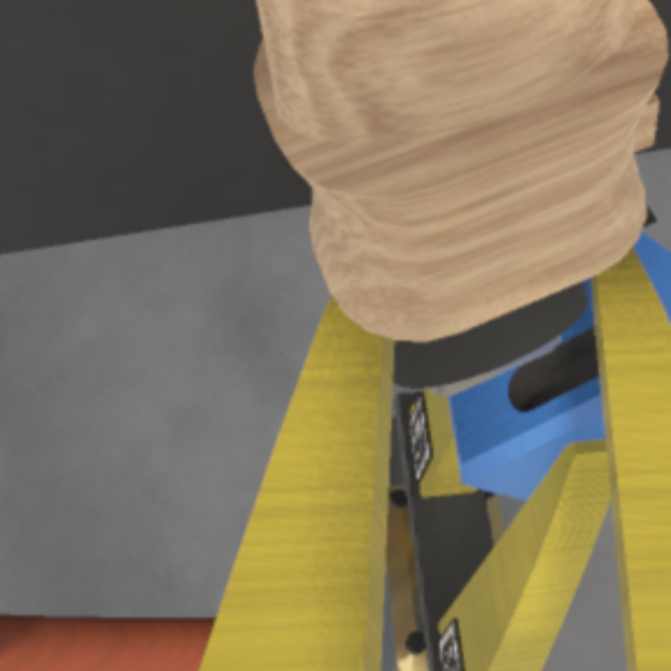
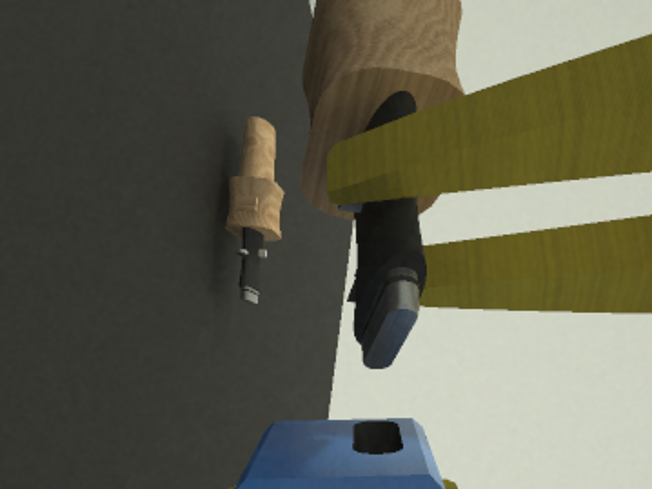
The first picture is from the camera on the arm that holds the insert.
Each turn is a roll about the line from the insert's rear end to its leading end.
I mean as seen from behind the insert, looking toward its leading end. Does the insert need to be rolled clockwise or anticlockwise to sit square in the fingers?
Clockwise
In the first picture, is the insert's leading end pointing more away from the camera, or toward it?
Away
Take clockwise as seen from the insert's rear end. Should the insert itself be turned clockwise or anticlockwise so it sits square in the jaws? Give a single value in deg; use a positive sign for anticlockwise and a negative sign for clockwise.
-22.7
